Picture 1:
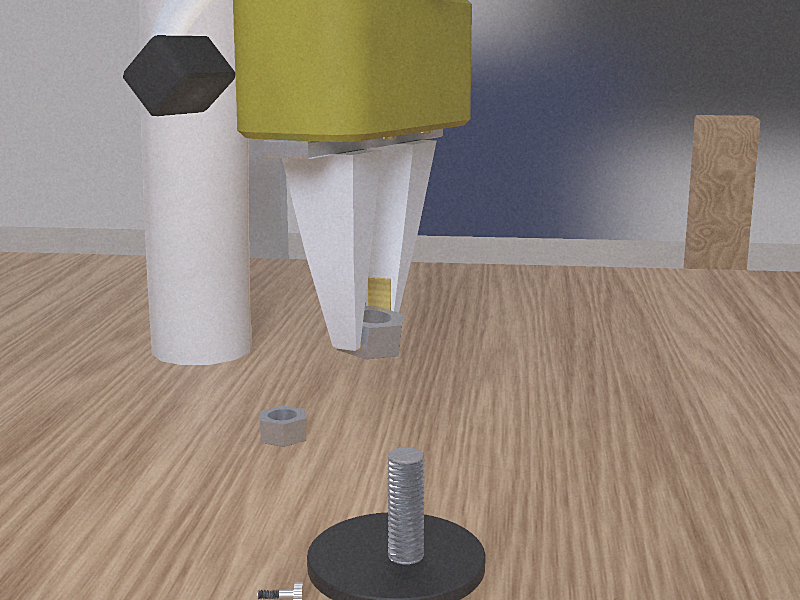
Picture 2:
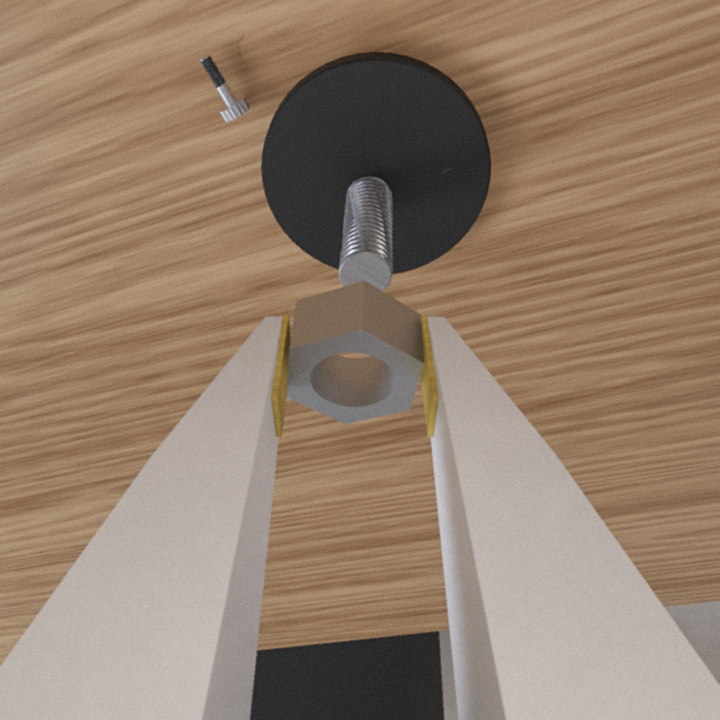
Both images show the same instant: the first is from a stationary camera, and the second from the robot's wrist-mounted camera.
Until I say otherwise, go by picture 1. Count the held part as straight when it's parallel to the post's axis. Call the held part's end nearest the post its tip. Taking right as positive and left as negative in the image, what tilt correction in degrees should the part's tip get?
5.4°

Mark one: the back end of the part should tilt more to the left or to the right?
left

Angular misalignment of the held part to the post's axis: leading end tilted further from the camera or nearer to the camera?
Further

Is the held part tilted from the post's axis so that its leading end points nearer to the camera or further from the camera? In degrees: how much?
2.3 degrees further

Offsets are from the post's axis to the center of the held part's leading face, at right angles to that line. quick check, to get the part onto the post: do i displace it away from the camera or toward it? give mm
toward the camera, 6.5 mm

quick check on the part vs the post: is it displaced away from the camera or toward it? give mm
away from the camera, 6.5 mm
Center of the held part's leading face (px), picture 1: [368, 347]
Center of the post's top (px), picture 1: [406, 454]
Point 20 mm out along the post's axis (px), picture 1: [406, 409]
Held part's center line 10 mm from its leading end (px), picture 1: [370, 324]
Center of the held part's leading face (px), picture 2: [355, 331]
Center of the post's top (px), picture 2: [365, 275]
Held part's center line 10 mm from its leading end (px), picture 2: [353, 367]
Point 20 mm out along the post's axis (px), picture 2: [363, 319]
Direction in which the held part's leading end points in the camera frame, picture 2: [0.03, -0.75, 0.66]
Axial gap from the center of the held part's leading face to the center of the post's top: 45.2 mm
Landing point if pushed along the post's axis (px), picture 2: [362, 223]
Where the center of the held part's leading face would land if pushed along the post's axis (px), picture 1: [369, 448]

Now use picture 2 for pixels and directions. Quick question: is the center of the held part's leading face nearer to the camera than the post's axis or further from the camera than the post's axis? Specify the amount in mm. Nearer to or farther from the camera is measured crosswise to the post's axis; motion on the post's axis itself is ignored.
16.7 mm nearer
